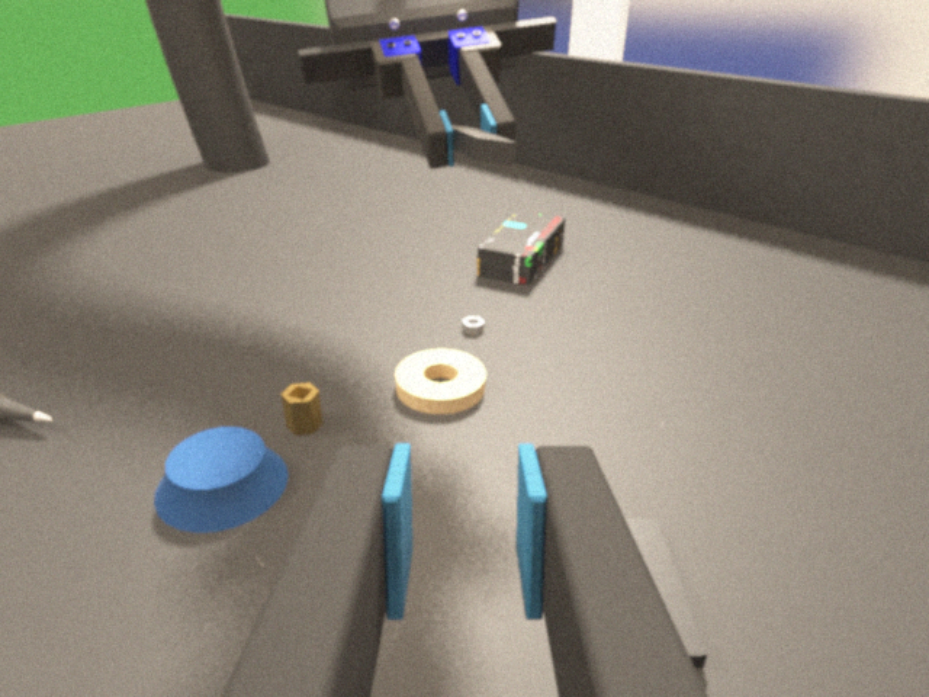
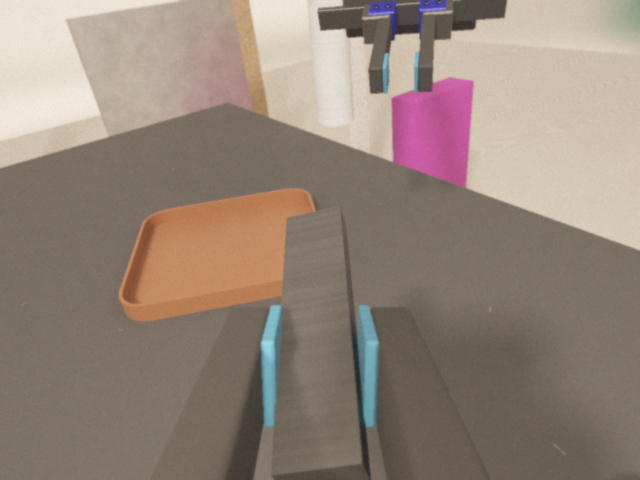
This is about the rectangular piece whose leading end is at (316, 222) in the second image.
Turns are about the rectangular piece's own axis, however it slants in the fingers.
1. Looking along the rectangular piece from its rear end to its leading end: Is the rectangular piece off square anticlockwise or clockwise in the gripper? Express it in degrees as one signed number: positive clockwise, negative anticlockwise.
-15

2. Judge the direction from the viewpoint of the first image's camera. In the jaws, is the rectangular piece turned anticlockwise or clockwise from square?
clockwise

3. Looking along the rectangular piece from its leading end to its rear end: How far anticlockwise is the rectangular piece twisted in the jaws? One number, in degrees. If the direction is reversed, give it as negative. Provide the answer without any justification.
-15

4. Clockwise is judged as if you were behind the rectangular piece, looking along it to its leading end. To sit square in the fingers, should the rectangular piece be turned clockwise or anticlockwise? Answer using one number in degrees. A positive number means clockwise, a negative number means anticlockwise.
15

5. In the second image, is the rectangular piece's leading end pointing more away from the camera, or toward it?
away
